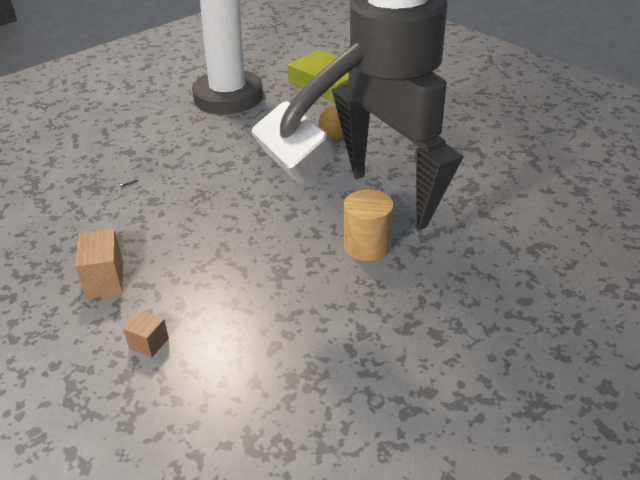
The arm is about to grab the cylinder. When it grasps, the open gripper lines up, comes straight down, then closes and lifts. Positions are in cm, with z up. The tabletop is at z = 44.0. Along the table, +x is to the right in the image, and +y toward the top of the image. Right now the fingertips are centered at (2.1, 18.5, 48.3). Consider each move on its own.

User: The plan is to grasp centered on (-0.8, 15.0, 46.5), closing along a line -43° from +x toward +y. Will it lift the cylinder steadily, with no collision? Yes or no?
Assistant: No

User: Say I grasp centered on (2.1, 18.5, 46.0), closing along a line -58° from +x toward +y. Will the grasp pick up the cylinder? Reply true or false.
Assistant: false

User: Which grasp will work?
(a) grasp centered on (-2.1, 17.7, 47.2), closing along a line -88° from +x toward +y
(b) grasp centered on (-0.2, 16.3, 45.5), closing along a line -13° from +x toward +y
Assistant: (b)

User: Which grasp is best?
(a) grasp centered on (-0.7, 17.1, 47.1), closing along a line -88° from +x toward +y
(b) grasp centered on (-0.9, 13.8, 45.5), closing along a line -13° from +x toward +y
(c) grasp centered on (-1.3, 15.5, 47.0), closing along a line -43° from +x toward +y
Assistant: (a)
